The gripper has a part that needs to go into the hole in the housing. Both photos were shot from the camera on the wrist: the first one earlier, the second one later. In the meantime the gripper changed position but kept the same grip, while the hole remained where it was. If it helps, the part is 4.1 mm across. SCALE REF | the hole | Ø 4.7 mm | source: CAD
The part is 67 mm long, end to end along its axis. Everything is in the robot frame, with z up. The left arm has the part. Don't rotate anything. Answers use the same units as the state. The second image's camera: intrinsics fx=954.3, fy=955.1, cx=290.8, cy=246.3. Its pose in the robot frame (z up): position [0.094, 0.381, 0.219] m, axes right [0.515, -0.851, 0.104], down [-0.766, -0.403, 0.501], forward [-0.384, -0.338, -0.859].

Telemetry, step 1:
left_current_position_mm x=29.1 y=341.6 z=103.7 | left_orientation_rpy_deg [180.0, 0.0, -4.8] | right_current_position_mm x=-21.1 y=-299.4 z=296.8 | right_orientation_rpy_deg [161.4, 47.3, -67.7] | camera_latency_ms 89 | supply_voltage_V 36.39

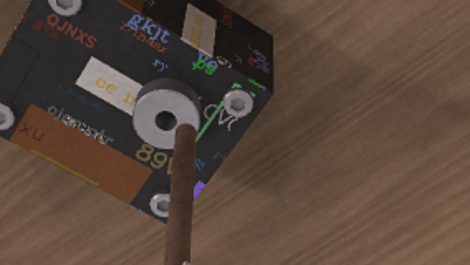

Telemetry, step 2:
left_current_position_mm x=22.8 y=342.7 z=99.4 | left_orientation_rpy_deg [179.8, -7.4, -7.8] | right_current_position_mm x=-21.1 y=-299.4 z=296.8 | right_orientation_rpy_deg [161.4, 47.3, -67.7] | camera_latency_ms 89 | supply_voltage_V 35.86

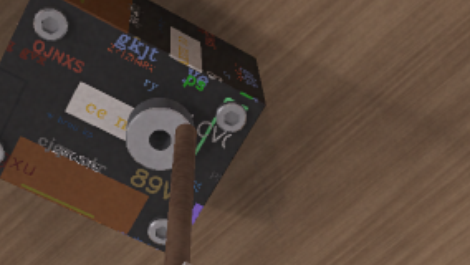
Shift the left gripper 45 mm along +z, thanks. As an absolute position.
x=22.8 y=342.7 z=144.4
